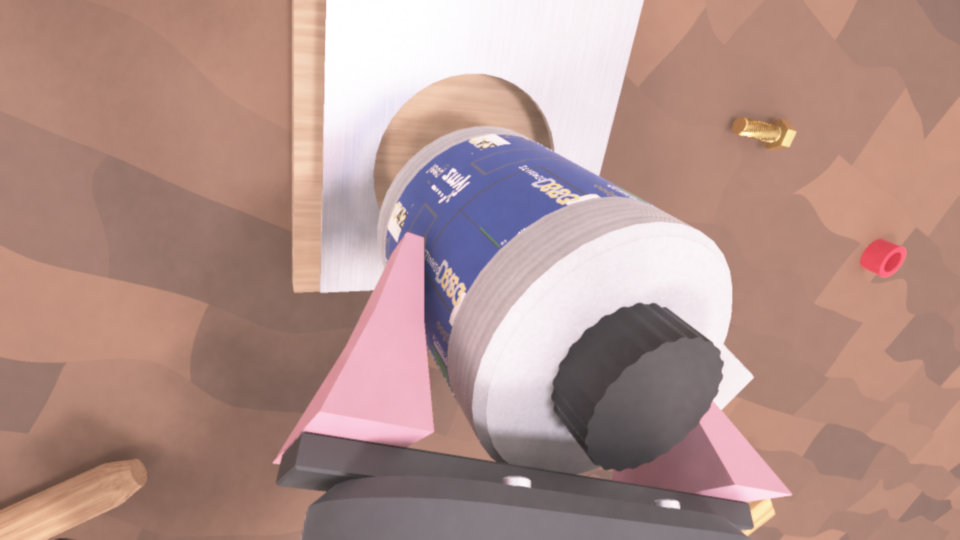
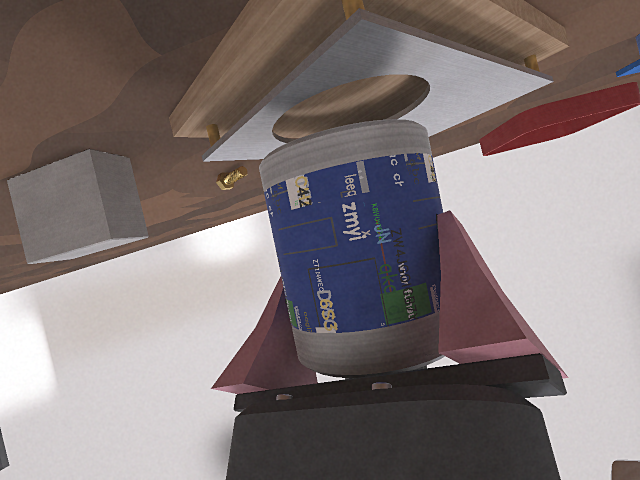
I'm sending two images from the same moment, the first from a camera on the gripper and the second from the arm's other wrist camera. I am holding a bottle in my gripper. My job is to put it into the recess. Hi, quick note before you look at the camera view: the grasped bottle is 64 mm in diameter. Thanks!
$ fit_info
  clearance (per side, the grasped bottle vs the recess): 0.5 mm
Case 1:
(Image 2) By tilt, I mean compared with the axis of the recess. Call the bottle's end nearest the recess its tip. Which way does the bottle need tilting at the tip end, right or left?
Left
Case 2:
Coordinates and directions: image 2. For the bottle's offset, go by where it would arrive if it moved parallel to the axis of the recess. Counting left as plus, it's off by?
6 mm
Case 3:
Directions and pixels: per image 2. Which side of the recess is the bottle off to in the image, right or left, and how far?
Left, 6 mm
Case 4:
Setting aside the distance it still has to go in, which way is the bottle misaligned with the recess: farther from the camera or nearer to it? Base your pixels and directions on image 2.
Nearer
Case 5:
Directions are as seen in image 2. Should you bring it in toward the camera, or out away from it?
Out away from it
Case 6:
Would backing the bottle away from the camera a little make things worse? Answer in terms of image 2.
No
